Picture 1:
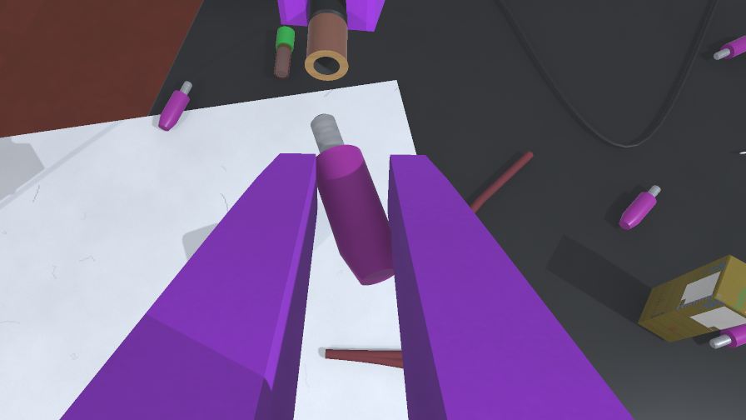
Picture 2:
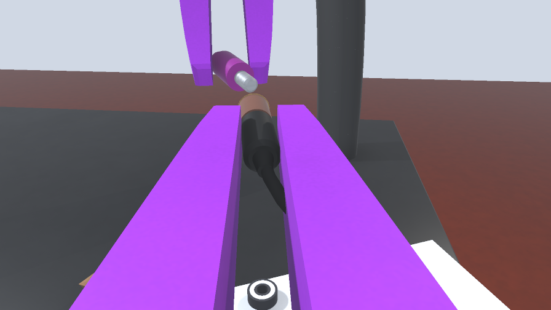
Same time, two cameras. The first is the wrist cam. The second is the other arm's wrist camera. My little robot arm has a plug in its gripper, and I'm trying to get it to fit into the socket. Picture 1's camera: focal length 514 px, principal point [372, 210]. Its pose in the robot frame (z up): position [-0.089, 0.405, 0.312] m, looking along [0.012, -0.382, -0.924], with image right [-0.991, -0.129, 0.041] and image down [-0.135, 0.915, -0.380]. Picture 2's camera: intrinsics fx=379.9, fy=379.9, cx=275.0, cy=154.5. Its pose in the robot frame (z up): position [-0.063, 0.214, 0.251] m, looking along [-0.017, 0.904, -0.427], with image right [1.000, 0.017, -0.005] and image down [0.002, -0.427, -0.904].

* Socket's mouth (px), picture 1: [326, 65]
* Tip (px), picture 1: [321, 119]
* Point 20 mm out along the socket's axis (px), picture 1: [323, 136]
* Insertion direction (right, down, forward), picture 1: [-0.01, -0.90, 0.44]
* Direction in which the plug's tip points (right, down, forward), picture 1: [-0.32, -0.86, 0.40]
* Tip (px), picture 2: [251, 85]
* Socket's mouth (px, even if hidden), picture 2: [253, 108]
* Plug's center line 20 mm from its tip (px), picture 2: [232, 70]
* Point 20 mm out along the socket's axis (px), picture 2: [249, 87]
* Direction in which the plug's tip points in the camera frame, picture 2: [0.43, 0.44, -0.79]
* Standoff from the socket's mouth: 16.8 mm
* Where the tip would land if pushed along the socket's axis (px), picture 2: [255, 103]
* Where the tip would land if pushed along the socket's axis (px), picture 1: [324, 60]
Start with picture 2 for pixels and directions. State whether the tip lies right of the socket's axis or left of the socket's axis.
Right
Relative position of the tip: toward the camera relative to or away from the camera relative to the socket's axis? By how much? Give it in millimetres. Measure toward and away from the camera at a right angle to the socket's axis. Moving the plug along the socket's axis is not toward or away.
Toward, 1.8 mm
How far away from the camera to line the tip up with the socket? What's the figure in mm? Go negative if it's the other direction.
+1.8
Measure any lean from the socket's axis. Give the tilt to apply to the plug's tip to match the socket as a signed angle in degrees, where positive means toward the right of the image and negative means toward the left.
-18°
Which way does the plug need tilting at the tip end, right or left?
Left
